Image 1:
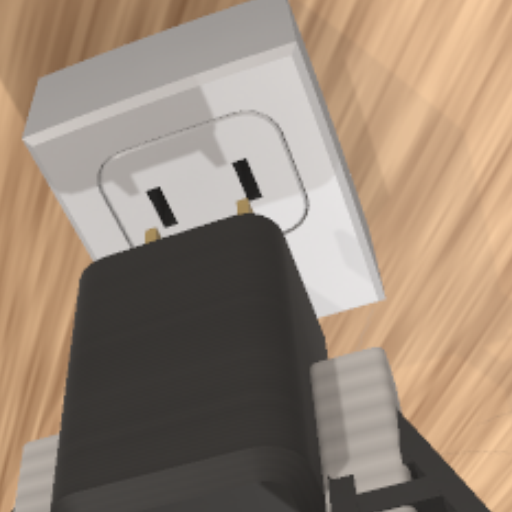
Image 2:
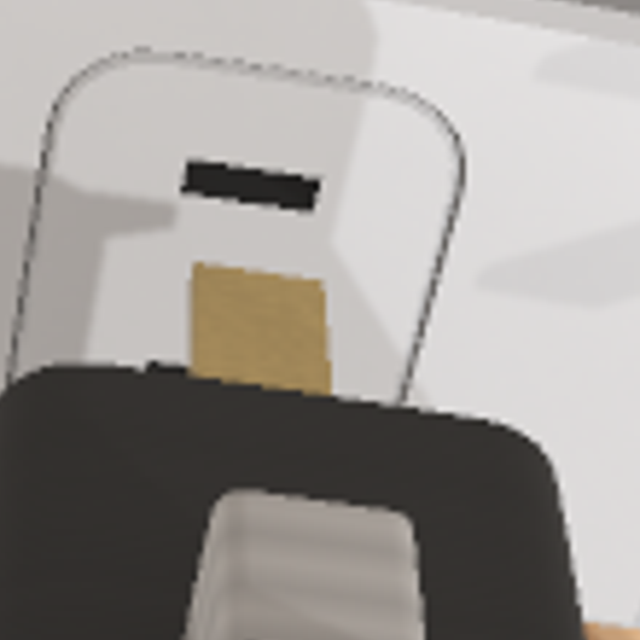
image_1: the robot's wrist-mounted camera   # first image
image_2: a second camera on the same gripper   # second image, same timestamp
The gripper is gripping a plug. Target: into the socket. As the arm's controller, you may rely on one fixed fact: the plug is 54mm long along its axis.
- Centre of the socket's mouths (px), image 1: (204, 193)
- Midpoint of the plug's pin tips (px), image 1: (204, 230)
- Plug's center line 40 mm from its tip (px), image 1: (208, 459)
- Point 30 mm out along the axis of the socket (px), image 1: (207, 336)
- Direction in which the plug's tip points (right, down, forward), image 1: [0.01, -0.74, 0.67]
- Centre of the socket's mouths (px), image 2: (228, 287)
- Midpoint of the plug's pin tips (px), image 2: (232, 385)
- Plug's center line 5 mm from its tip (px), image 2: (233, 444)
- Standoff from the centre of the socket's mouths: 8.8 mm
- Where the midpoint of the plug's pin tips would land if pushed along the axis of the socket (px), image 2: (229, 289)
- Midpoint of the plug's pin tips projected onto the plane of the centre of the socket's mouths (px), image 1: (203, 194)
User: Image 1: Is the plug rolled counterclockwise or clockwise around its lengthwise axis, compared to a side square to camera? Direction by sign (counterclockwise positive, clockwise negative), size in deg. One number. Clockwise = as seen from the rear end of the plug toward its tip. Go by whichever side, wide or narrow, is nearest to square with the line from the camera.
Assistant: 20.0
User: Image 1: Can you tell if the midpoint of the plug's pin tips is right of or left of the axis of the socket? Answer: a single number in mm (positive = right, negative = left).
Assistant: -0.1
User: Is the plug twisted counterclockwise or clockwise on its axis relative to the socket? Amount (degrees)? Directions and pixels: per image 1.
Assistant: 0.0 degrees
